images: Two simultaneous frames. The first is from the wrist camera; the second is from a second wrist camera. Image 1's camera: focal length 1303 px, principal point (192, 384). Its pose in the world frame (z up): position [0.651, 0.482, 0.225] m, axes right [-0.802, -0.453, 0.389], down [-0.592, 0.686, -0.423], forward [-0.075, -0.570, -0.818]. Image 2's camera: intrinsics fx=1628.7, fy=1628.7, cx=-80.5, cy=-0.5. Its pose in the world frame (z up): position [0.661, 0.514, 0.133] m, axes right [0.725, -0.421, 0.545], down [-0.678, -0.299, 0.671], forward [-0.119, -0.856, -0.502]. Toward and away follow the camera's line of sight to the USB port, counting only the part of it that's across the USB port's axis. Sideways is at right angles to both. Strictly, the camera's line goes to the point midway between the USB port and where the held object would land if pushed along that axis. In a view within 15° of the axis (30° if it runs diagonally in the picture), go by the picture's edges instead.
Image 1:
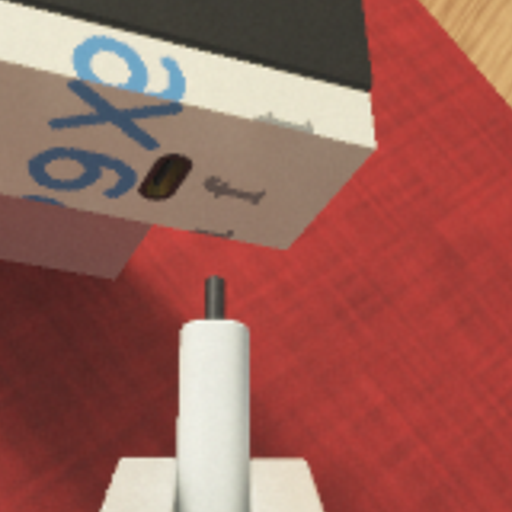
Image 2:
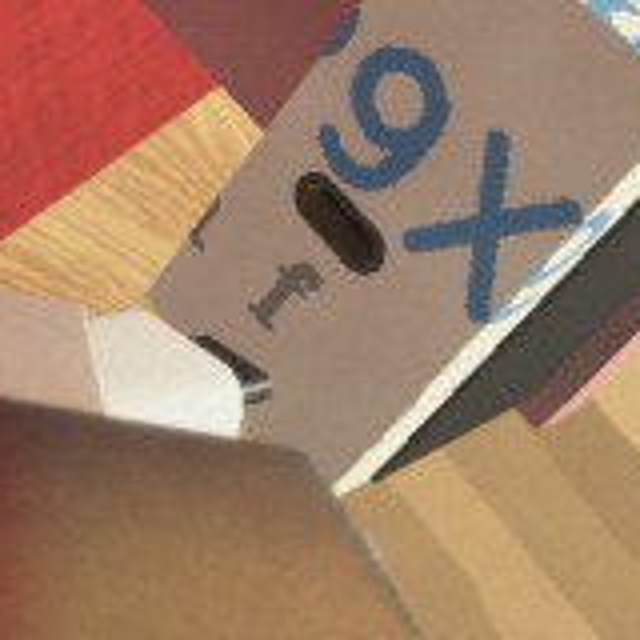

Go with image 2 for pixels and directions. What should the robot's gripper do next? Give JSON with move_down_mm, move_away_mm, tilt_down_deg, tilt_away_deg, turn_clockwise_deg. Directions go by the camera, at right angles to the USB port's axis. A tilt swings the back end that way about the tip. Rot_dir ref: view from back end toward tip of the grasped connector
{"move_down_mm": -8.2, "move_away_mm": 0.4, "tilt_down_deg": 6, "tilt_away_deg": -1, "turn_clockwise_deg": 24}
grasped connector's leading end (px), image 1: (215, 289)
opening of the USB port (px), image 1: (165, 177)
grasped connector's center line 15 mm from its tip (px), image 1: (213, 403)
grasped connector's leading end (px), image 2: (234, 367)
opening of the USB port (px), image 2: (338, 222)
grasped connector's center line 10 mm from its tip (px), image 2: (149, 388)
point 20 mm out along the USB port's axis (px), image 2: (201, 270)
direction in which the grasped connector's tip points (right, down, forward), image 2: [0.78, -0.02, 0.62]
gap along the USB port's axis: 21.2 mm
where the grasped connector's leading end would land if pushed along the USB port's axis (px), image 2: (379, 307)
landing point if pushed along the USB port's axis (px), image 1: (207, 149)

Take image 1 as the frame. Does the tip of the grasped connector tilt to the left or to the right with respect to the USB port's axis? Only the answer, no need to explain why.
right

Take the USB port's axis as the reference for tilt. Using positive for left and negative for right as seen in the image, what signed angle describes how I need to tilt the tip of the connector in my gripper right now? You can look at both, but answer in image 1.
3°
